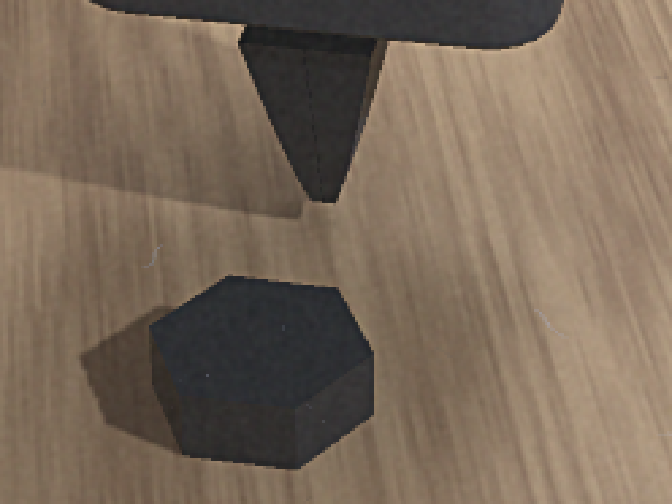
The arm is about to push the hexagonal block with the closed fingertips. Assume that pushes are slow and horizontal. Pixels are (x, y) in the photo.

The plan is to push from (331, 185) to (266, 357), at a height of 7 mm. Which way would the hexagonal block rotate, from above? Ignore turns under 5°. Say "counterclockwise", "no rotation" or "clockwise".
no rotation
